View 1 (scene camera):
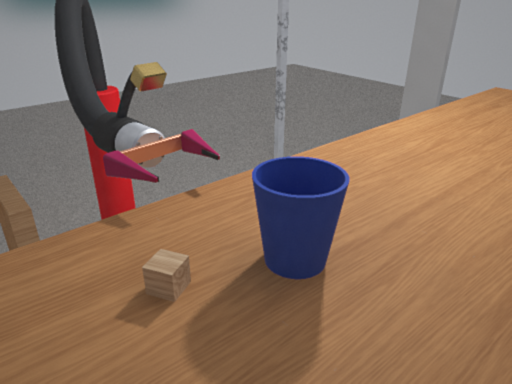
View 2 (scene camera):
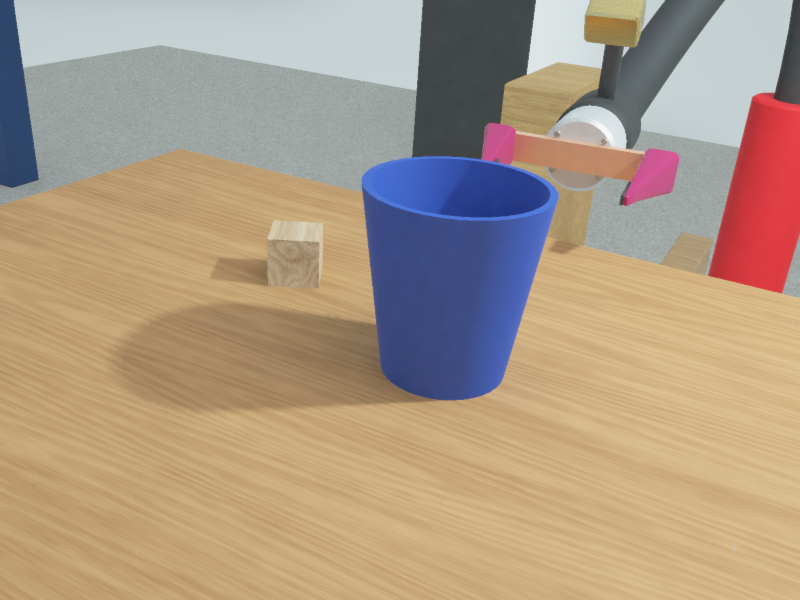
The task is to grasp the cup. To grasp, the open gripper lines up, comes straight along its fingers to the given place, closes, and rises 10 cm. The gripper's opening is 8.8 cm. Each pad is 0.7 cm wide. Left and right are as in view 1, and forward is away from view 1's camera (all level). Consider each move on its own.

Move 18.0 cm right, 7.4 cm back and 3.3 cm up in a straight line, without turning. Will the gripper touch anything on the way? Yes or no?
Yes

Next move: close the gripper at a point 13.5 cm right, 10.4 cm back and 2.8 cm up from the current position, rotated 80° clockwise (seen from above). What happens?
It slips out as the fingers close.

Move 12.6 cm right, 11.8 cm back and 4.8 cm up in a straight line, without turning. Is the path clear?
No.
